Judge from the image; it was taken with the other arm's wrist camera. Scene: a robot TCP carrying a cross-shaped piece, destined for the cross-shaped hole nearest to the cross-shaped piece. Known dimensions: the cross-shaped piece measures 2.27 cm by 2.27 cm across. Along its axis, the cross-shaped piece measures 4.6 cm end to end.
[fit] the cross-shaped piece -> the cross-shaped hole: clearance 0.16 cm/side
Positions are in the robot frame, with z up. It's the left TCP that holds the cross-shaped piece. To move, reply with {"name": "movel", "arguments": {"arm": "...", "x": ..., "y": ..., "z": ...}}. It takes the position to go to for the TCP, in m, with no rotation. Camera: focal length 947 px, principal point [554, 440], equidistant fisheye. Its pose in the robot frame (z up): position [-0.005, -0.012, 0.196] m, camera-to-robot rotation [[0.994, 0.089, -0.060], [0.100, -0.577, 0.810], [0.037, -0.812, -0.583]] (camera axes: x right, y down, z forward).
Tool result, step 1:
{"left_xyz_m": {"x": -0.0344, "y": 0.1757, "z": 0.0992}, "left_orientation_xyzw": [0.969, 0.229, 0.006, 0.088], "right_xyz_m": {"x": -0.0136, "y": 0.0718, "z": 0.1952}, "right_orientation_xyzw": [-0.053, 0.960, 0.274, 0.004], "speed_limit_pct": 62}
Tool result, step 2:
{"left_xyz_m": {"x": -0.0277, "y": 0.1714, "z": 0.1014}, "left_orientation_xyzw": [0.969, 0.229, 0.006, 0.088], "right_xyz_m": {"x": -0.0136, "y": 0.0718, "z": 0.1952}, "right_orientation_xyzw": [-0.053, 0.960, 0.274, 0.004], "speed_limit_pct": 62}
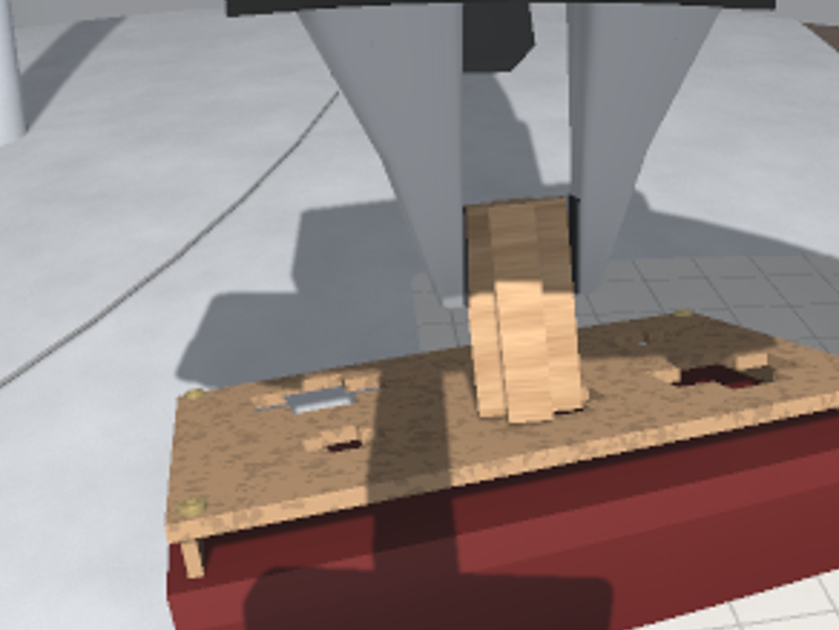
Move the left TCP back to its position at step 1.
{"name": "movel", "arguments": {"arm": "left", "x": -0.0344, "y": 0.1757, "z": 0.0992}}

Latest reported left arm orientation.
[0.969, 0.229, 0.006, 0.088]
